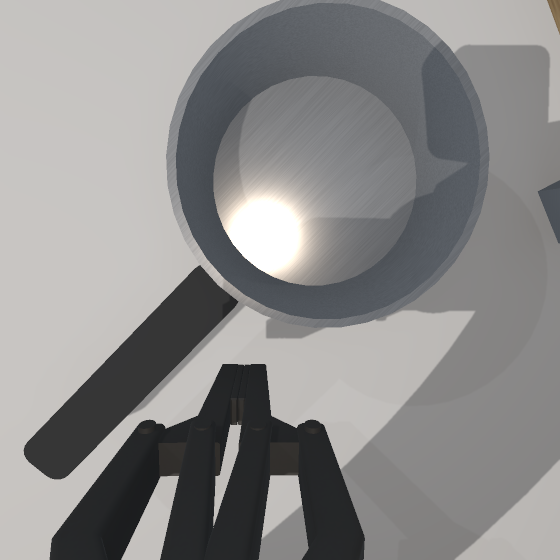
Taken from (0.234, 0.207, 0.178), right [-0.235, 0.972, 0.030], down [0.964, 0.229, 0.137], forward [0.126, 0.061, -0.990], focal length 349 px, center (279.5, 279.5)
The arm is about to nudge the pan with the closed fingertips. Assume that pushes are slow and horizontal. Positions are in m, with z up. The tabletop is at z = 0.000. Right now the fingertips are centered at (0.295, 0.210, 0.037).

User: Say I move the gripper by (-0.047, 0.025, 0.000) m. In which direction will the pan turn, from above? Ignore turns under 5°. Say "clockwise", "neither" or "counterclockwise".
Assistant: counterclockwise

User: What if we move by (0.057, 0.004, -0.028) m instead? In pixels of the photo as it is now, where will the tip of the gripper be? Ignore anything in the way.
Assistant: (231, 455)

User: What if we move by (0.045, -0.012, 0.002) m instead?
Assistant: (193, 469)

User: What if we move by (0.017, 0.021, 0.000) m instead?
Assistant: (281, 422)

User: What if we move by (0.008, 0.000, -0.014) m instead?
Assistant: (242, 379)

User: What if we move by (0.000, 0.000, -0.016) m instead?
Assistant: (246, 360)

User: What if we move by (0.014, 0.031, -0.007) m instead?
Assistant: (305, 411)

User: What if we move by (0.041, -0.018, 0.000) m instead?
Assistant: (182, 452)
